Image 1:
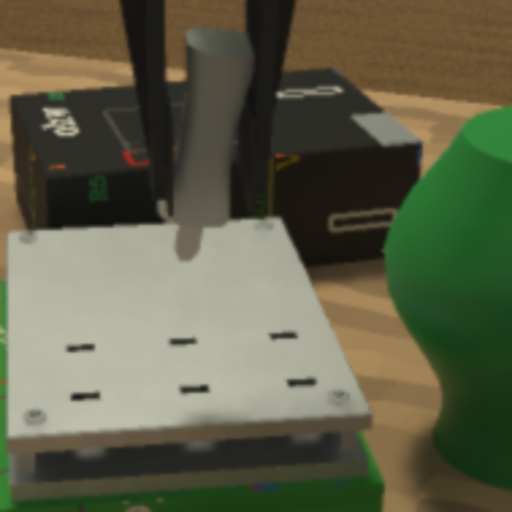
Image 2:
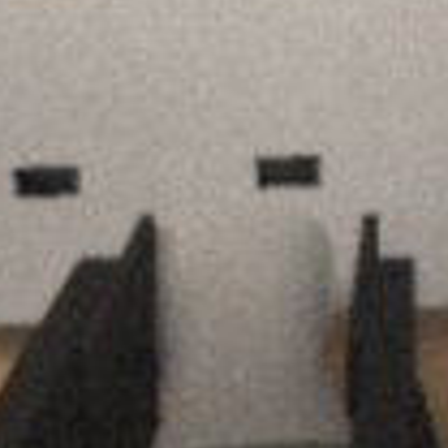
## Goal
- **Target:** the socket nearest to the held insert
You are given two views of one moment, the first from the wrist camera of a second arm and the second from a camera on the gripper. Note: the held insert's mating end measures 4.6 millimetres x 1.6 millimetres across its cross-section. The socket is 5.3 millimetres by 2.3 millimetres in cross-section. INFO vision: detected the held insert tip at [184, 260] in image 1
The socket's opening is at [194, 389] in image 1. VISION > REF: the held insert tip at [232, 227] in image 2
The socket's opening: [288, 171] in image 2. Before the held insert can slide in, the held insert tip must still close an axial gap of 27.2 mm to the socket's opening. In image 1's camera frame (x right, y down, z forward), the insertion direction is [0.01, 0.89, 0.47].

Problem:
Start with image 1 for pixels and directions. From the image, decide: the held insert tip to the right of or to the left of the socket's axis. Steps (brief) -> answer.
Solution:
Tip at [184, 260], socket at [194, 389]
Gap along the axis ≈ 27.2 mm
Pushed straight in, it lands at [184, 385]
Its miss has a component of 9.6 px to the left
Scale that way ≈ 5.08 px/mm
Offset = 9.6 / 5.08 = 1.9 mm
Answer: left

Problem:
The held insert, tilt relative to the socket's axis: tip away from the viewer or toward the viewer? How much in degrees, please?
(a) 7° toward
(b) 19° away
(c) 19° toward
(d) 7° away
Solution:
d

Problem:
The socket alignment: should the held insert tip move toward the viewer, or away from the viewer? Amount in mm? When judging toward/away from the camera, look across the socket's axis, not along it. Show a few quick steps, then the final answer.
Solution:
Image 1: tip at [184, 260], socket at [194, 389]
Image 2: tip at [232, 227], socket at [288, 171]
Let g be the gap along the axis, d the offset away from image 1's camera, and s the offset to the right in image 1
s ≈ -1.9 mm
In image 1 it looks 24.1 mm out along the axis: 0.86 g + 0.51 d = 24.1
In image 2 it looks 5.2 mm out along the axis: 0.22 g - 0.93 d - 0.29 s = 5.2
Solving: g = 27.2 mm, d = 1.4 mm
Answer: 1.4 mm toward

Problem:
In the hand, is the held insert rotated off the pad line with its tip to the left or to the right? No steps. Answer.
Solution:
left

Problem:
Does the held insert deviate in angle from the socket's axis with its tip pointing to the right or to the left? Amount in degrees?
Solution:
9° left

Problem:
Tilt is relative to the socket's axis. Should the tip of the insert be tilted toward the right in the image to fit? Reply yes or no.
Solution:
yes
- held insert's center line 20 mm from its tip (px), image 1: [201, 166]
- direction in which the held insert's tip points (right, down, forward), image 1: [-0.14, 0.82, 0.56]
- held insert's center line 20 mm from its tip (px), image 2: [243, 343]
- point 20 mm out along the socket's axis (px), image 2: [266, 225]
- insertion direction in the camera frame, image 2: [-0.01, -0.03, 1.00]
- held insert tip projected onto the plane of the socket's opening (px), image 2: [268, 154]

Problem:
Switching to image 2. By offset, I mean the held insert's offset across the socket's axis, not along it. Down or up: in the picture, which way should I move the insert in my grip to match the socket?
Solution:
down

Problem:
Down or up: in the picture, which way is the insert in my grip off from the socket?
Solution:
up
